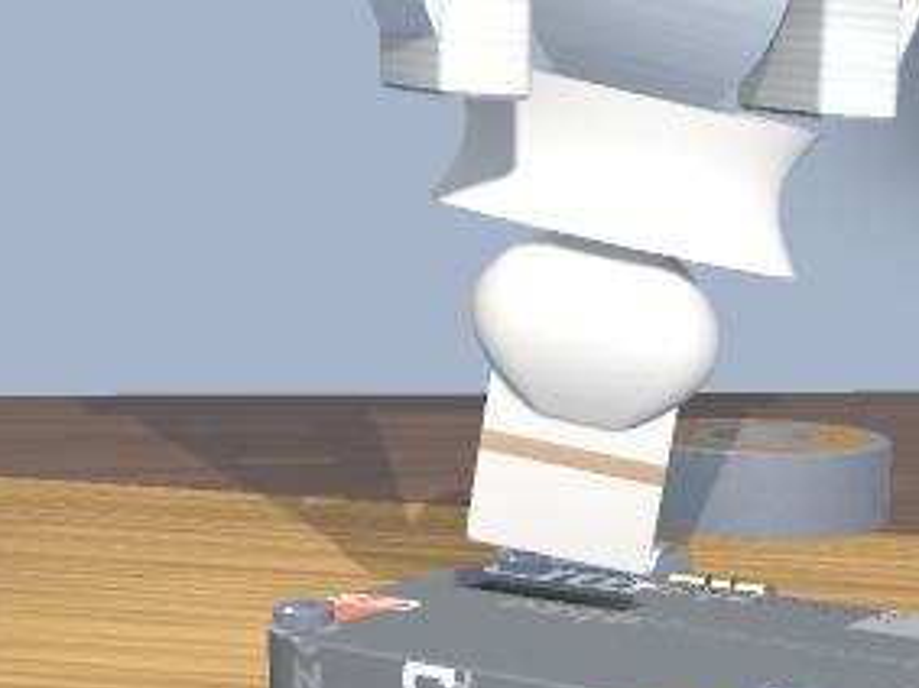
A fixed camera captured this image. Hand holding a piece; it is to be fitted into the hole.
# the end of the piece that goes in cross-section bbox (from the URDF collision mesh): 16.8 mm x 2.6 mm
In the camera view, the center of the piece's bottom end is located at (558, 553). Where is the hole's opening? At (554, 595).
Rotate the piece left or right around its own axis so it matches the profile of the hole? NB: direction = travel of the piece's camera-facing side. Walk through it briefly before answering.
Across its bottom, its midline runs from (472, 536) to (643, 571)
Matched to the hole, that would run from (489, 529) to (628, 579)
So it's rolled about 29° right
Answer: Left
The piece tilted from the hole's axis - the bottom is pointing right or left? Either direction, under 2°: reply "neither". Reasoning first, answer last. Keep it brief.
Bottom at (558, 553)
30 mm back along its center line: (613, 229)
If it were straight, that would be at (556, 220)
The difference has a component of 56.8 px right
At about 11.42 px/mm, that's 56.8 / 11.42 = 5.0 mm
Its top leans asin(5.0 / 30) = 10° that way, so its bottom points left
Answer: Left
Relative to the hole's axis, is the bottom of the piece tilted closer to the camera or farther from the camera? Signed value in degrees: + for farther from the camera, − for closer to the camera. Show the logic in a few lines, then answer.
If it were straight, the piece would be seen about 80° from end-on
It's seen about 76° from end-on
Its top leans 80 - 76 = 4° closer to the camera, so its bottom points farther from the camera
Answer: +4
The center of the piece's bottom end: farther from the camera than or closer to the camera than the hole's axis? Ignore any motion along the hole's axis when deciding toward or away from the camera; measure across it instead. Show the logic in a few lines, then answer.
Bottom at (558, 553), hole at (554, 595)
Gap along the axis ≈ 5.6 mm
Pushed straight in, it lands at (558, 612)
Its miss has a component of 17.1 px closer to the camera
Scale that way ≈ 2.14 px/mm
Offset = 17.1 / 2.14 = 8.0 mm
Answer: Closer
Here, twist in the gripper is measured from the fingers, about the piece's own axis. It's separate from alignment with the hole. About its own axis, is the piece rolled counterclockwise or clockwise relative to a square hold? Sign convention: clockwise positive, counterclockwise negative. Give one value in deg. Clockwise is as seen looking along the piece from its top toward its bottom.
+25
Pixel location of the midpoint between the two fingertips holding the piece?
(640, 104)
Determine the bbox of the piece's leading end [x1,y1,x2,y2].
[469, 533, 644, 574]
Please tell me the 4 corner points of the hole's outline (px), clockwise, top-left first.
(470, 586), (492, 581), (641, 604), (620, 610)
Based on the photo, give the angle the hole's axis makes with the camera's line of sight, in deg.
79°
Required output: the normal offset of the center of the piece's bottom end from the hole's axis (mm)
8.0 mm
